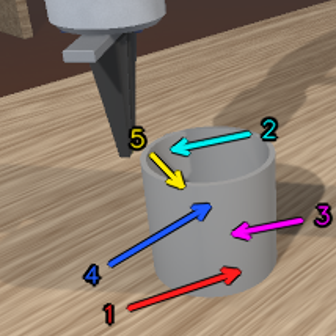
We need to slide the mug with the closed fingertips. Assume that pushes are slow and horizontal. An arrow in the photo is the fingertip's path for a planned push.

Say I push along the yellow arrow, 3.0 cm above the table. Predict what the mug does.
It slides along with almost no turn.
